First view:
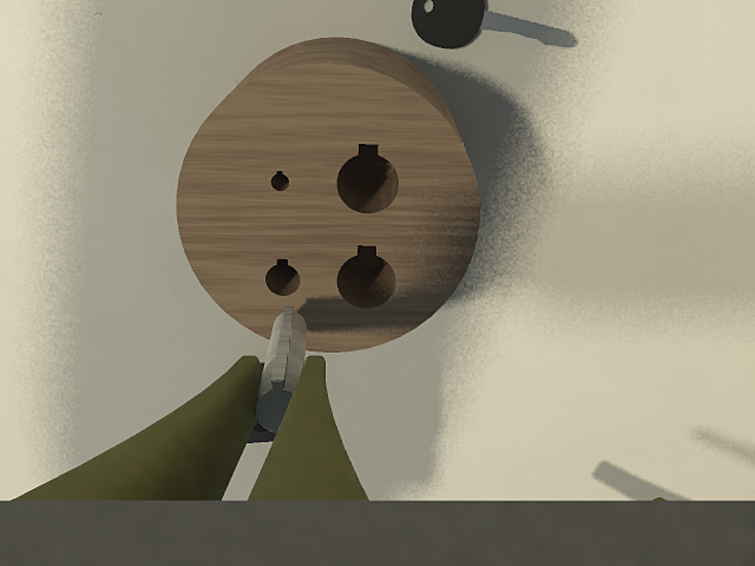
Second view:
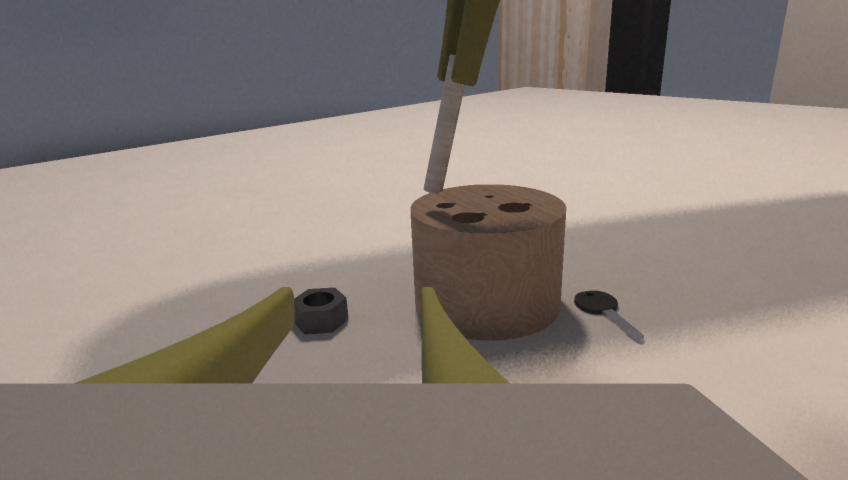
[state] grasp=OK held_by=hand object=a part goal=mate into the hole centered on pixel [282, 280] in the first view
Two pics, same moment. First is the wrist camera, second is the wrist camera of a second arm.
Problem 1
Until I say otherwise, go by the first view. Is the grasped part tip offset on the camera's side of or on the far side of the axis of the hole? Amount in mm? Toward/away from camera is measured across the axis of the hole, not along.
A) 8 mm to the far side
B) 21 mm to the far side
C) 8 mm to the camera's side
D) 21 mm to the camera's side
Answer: A
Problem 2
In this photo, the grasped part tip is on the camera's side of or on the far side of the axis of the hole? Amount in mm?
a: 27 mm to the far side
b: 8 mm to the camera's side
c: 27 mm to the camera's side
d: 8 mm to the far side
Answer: d
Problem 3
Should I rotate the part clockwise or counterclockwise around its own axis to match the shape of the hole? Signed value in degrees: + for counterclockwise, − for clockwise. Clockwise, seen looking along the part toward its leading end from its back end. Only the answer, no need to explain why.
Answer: -1
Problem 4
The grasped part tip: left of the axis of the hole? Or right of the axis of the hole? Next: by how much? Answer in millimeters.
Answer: 5 mm right
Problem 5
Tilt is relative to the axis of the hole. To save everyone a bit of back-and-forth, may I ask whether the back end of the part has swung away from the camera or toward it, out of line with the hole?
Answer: Toward
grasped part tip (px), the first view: (290, 326)
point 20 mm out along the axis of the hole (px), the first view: (274, 310)
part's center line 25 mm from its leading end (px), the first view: (286, 351)
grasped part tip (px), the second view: (431, 191)
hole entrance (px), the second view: (445, 205)
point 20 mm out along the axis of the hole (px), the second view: (444, 168)
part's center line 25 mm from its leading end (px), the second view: (441, 143)
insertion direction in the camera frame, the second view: [0.04, 0.93, 0.37]
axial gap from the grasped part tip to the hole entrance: 10 mm
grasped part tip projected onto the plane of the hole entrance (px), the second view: (432, 210)
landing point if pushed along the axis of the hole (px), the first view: (293, 310)
